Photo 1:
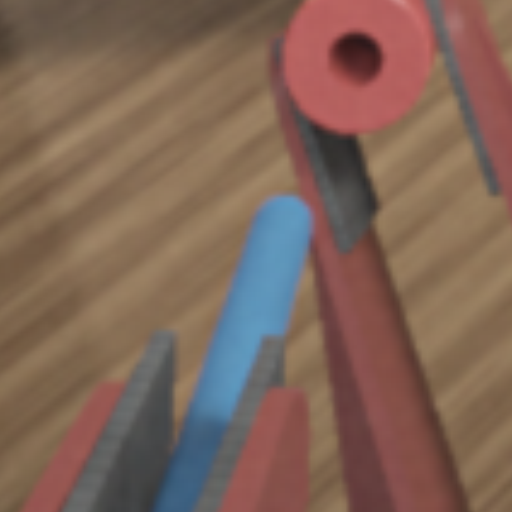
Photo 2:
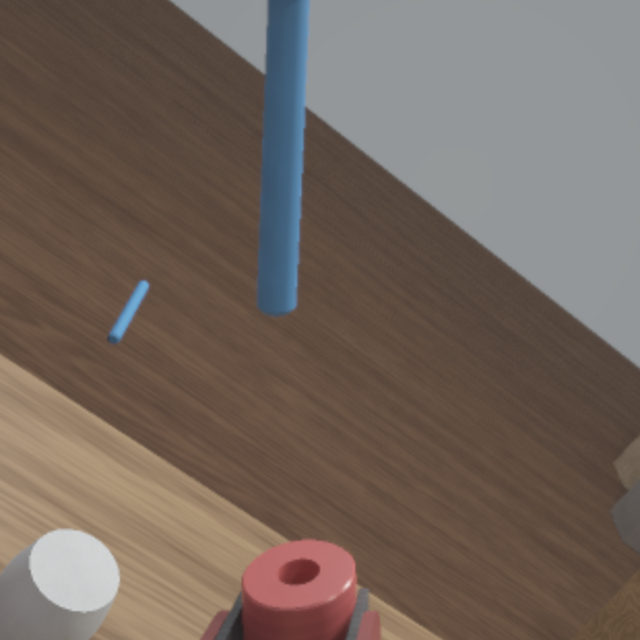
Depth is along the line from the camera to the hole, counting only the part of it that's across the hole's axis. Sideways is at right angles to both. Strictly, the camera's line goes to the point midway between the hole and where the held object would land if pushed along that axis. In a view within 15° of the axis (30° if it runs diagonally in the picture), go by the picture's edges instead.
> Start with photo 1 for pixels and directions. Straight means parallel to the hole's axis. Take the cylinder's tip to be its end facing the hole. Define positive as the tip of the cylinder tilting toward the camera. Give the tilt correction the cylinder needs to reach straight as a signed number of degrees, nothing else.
2.8

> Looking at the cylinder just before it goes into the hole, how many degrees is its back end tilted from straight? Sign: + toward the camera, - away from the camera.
+2.8°

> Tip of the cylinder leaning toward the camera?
No

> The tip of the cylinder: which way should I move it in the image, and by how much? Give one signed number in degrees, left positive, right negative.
-3.9°

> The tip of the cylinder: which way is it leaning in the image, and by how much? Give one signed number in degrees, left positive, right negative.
3.9°

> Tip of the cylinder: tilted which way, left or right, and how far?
3.9° to the left

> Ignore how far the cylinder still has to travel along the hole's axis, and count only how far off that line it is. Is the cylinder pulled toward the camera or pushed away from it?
pushed

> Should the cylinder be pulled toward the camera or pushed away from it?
pulled

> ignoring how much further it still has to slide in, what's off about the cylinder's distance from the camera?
it's too far
